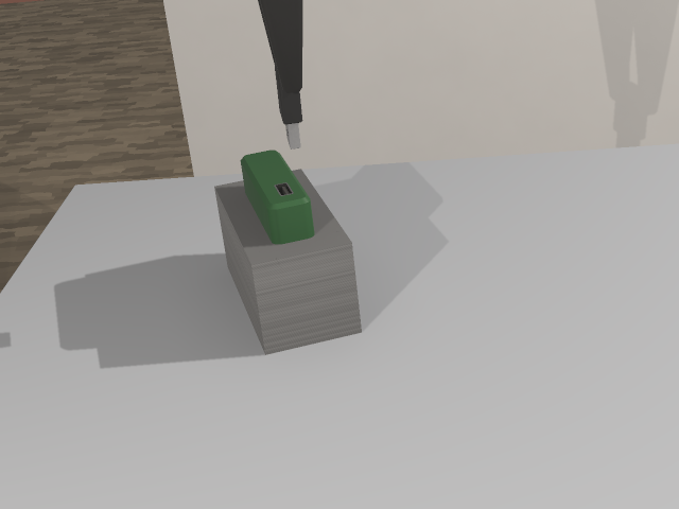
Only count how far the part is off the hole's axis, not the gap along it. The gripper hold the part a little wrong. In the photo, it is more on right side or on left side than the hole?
Right side
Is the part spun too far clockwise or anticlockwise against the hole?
clockwise
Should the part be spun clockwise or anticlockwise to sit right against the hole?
anticlockwise
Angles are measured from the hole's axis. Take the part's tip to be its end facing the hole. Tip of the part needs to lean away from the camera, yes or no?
No
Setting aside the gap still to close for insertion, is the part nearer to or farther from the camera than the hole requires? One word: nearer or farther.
nearer
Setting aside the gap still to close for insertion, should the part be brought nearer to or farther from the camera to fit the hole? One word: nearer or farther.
farther
